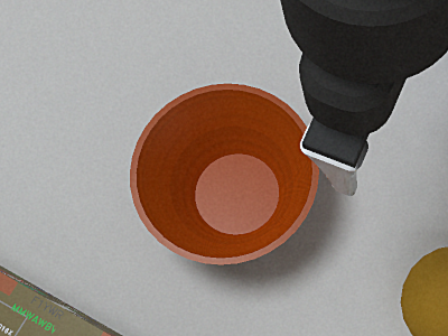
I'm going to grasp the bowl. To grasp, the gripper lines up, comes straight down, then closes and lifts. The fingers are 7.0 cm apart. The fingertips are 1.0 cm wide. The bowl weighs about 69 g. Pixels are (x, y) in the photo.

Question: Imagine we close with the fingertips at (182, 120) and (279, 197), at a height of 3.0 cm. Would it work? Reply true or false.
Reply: false
